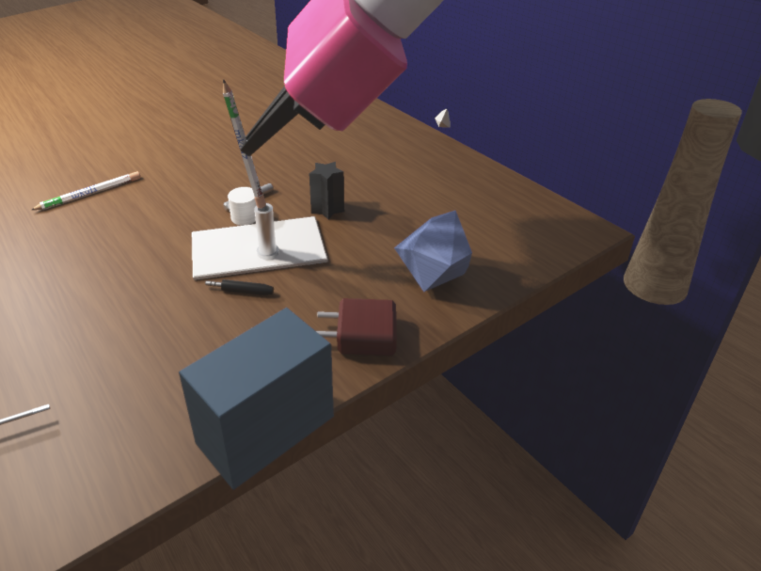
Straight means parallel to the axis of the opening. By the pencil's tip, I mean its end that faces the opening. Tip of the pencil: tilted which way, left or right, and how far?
10° to the right

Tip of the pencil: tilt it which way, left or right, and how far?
10° to the left

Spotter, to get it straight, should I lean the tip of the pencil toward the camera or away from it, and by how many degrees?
Away from the camera, 4°

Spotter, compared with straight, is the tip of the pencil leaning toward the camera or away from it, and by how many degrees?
Toward the camera, 4°

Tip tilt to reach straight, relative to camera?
4° away from the camera.
